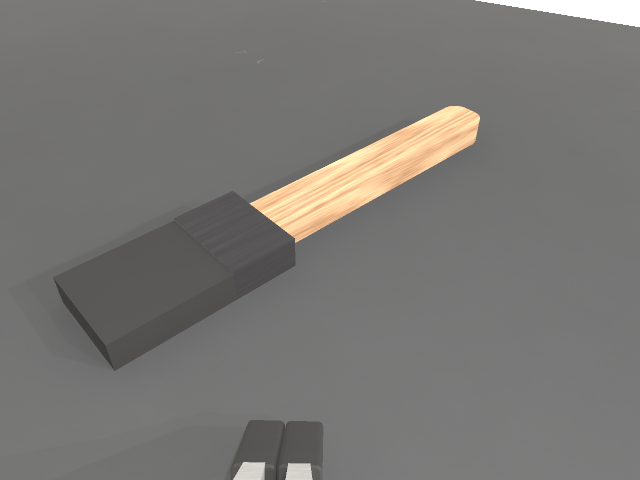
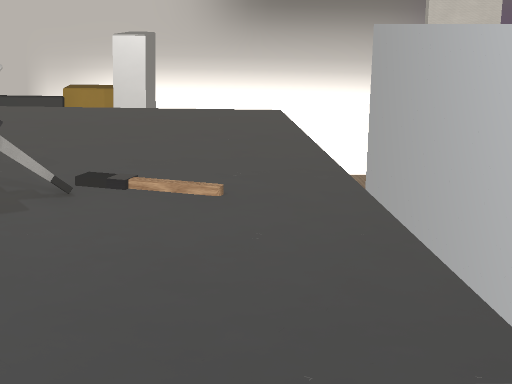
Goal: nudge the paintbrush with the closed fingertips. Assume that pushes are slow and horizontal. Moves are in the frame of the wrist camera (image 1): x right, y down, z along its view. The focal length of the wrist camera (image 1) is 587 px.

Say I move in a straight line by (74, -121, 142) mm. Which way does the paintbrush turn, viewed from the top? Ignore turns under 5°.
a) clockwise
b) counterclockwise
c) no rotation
b

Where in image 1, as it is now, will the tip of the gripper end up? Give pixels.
(448, 101)

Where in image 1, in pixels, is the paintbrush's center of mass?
(283, 217)
